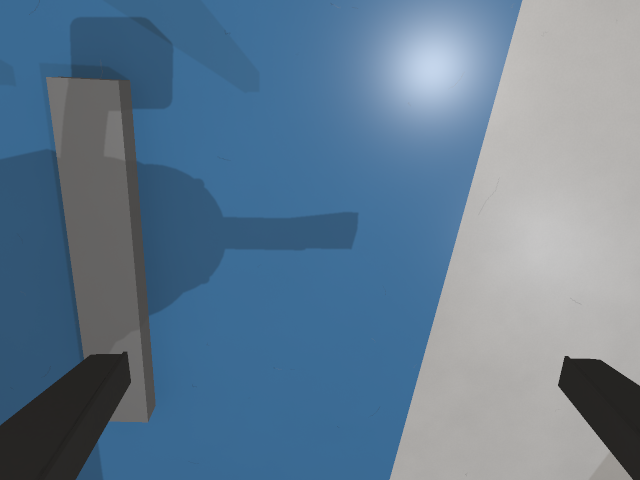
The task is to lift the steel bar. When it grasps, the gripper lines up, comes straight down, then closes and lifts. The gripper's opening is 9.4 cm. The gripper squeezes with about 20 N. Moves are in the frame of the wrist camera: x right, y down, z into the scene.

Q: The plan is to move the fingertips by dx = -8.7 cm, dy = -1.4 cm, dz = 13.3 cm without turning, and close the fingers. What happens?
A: It's held firmly, and lifts cleanly.

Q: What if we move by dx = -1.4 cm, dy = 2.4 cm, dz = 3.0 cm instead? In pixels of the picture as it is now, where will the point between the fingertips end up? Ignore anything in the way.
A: (292, 423)

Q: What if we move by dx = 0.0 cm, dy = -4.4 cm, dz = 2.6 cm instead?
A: (342, 181)

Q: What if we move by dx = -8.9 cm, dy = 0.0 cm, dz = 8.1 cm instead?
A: (107, 312)

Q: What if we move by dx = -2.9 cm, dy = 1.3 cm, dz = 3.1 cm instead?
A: (238, 384)

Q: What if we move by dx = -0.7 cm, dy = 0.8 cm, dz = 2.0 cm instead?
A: (315, 377)

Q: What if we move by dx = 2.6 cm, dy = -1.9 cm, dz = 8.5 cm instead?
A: (401, 262)
